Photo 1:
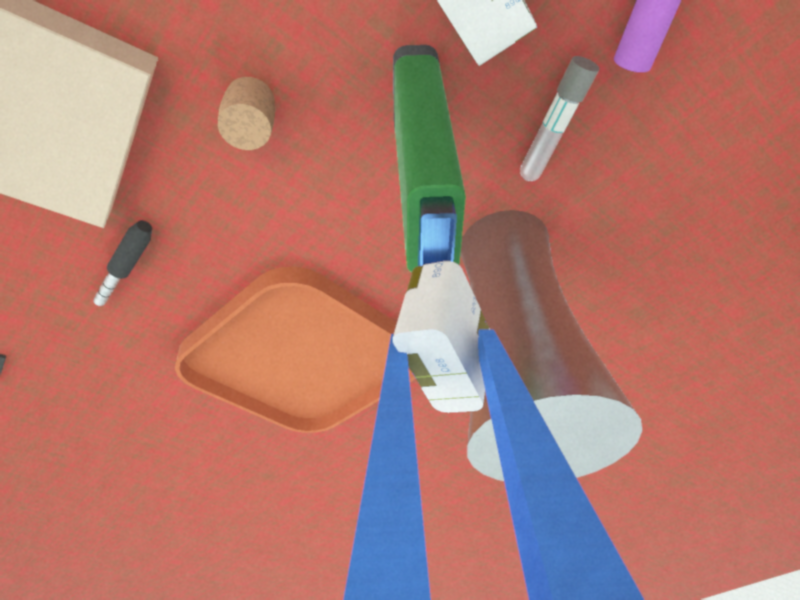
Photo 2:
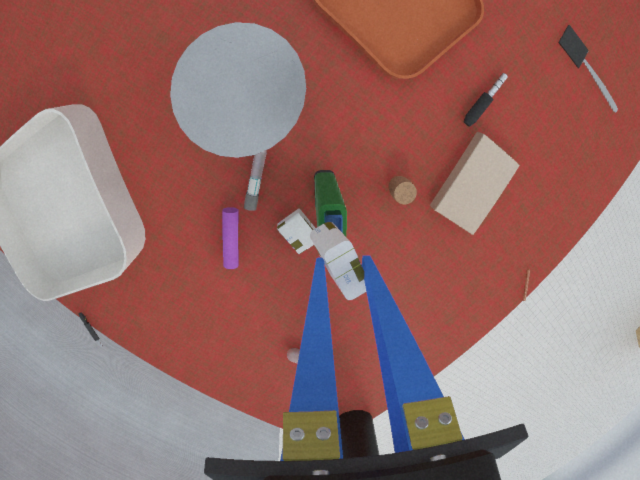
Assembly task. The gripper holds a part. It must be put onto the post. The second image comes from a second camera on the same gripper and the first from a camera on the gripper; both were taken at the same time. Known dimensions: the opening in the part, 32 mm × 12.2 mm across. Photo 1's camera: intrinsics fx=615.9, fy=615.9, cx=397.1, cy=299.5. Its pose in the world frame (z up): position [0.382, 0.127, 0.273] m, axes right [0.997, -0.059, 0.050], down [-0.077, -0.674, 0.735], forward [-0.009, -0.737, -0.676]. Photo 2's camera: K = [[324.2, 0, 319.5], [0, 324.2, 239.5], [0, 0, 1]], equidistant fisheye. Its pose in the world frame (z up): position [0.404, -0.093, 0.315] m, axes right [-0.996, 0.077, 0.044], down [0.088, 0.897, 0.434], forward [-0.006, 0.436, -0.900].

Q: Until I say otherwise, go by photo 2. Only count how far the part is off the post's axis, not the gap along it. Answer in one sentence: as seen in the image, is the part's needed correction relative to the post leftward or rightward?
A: Its needed correction is rightward.

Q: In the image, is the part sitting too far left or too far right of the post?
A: Left

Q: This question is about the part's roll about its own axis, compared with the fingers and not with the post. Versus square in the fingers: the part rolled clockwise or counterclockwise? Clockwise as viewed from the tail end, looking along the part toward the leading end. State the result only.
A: Counterclockwise

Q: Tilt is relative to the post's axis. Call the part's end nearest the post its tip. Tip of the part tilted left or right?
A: Left

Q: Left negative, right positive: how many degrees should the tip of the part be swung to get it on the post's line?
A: 15°

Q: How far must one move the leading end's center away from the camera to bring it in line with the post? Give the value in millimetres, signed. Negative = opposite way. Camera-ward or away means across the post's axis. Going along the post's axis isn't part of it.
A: 3

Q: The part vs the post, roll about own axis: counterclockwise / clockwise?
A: Counterclockwise

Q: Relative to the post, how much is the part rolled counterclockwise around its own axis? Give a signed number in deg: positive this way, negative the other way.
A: 24

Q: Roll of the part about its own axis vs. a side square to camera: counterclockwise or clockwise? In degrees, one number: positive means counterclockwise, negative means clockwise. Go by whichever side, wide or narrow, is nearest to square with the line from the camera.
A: -9
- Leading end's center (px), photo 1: (453, 305)
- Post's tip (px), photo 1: (437, 251)
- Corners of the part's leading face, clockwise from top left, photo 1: (407, 267), (457, 258), (495, 341), (450, 346)
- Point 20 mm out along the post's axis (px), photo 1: (443, 298)
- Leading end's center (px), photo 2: (331, 250)
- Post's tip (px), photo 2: (334, 237)
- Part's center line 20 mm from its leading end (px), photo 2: (345, 267)
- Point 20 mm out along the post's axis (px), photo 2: (336, 252)
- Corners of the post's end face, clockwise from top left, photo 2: (325, 215), (342, 214), (342, 258), (326, 259)
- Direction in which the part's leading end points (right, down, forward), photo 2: [-0.30, -0.41, 0.86]
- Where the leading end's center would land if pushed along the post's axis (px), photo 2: (329, 234)
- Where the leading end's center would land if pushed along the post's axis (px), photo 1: (446, 256)
